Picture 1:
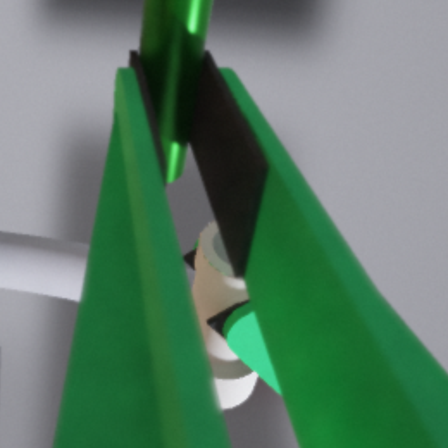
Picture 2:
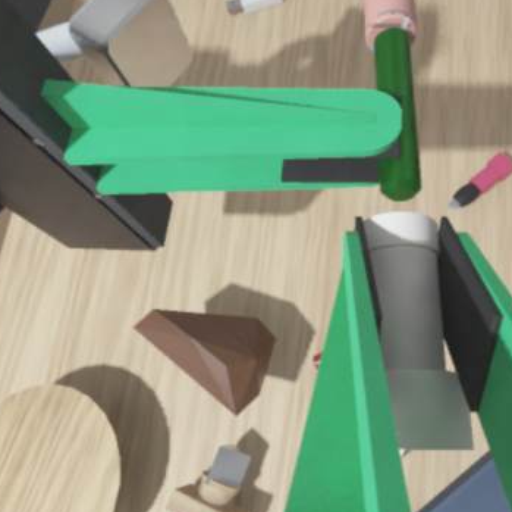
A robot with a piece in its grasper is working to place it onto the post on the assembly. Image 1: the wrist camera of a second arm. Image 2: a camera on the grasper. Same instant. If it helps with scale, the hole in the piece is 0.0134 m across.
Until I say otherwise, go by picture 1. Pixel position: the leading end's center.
(240, 247)
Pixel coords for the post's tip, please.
(155, 171)
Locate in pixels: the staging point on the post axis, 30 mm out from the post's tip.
(143, 260)
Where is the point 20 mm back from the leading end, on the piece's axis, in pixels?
(226, 299)
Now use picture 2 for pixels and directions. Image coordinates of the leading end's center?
(395, 228)
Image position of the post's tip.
(401, 195)
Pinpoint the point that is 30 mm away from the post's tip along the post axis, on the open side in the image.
(407, 291)
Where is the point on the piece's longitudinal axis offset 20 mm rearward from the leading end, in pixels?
(400, 309)
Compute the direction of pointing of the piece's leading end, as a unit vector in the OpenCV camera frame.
[0.01, -0.94, 0.34]
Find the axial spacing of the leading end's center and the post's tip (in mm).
20.8
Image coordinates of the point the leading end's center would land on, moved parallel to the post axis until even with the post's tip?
(391, 154)
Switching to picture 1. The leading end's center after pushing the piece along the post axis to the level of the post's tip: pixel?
(258, 182)
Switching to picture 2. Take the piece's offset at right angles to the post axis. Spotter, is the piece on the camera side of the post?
Yes
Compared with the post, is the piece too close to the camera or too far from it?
Too close
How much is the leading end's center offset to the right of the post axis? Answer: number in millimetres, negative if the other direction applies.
-2.0
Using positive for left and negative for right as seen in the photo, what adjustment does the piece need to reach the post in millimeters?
-2.0 mm
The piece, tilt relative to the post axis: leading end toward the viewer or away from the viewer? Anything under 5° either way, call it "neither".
neither
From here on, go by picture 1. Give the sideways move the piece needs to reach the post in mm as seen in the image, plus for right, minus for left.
-22.0 mm
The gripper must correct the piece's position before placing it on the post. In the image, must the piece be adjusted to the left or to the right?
To the left
